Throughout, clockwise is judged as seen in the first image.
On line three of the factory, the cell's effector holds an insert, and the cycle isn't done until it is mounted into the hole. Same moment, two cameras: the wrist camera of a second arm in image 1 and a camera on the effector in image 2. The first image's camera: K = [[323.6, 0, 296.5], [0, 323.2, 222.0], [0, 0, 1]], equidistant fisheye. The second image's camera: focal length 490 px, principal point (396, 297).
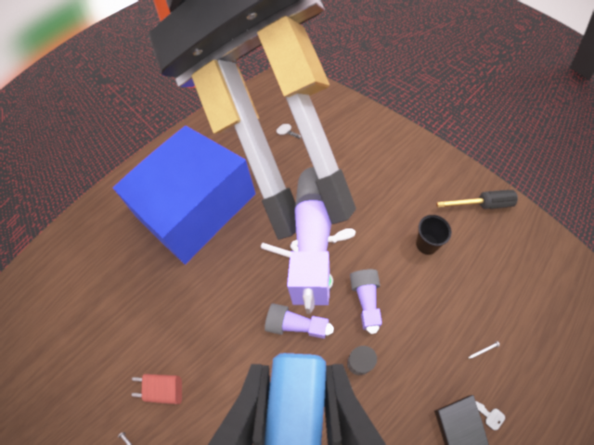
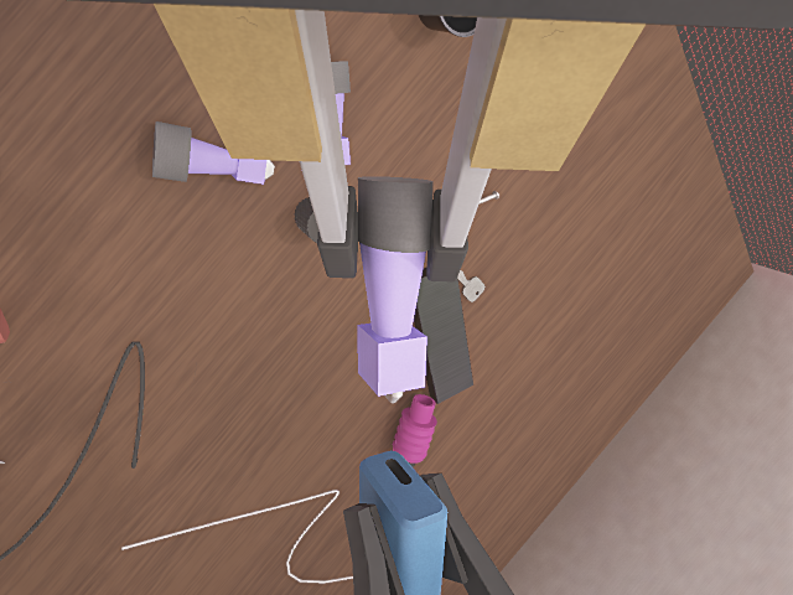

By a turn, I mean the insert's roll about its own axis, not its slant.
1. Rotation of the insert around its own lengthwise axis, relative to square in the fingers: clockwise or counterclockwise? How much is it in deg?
24.5° clockwise
